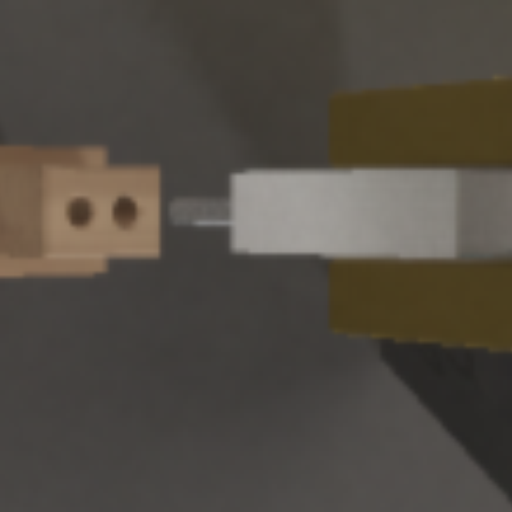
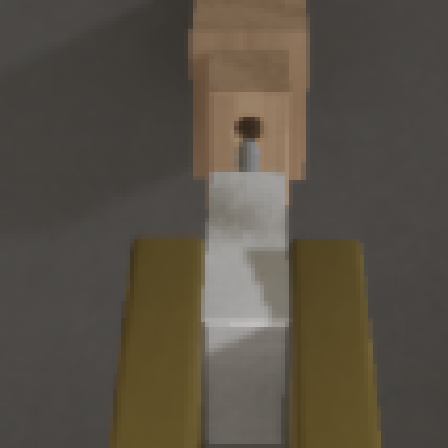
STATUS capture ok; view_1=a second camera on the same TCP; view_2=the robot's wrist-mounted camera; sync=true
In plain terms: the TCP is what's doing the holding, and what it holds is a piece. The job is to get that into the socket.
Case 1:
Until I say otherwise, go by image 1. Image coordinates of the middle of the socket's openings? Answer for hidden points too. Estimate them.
(105, 211)

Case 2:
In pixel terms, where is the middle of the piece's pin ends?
(200, 211)

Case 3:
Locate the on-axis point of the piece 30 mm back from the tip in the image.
(480, 212)

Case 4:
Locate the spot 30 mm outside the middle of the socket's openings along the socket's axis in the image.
(357, 213)

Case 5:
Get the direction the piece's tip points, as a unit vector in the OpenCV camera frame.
[-0.57, 0.01, 0.82]

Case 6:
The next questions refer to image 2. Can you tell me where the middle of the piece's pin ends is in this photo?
(247, 174)

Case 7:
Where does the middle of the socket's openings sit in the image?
(248, 154)

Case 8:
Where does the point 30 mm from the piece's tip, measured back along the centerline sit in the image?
(245, 366)

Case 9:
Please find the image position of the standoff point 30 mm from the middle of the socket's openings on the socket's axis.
(246, 325)

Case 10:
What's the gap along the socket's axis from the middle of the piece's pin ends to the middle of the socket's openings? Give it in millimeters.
9.5 mm

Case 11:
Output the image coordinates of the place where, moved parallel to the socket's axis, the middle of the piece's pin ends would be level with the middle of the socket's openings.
(248, 129)

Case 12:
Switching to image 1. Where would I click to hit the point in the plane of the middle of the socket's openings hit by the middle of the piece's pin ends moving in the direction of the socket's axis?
(129, 211)

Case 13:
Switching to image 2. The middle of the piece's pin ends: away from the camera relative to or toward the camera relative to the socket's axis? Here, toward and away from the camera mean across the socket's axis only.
Toward

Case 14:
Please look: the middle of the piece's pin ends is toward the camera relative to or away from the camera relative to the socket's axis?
Toward

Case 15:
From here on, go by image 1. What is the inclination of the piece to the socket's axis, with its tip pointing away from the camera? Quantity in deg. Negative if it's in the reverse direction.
0
